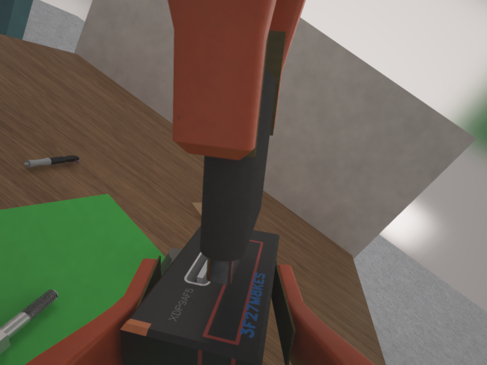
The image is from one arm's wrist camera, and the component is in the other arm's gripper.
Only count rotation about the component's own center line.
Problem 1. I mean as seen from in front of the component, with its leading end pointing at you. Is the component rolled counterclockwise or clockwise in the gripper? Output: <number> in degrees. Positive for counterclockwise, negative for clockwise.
0
